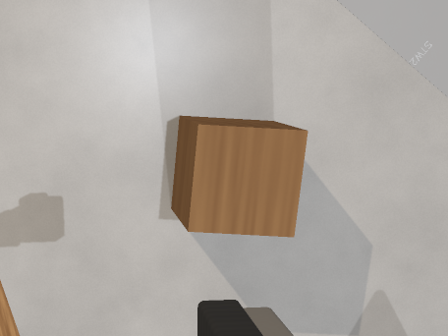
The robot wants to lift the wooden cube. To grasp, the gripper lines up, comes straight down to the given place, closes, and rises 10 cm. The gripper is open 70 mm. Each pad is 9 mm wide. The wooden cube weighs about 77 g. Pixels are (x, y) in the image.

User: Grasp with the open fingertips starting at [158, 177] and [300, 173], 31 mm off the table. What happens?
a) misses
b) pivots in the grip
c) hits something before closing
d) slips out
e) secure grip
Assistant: e
